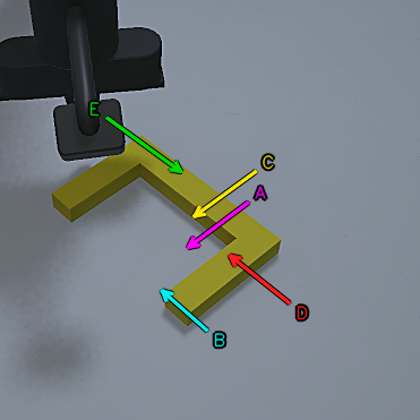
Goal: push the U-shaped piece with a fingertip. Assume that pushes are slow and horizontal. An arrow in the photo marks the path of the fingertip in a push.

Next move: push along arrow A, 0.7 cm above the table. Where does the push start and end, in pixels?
From (247, 202) to (188, 247)

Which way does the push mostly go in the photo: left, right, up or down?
left

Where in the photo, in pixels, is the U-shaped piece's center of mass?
(174, 213)

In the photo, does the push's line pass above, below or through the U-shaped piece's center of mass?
Below it

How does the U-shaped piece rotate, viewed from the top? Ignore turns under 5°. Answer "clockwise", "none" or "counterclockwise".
clockwise
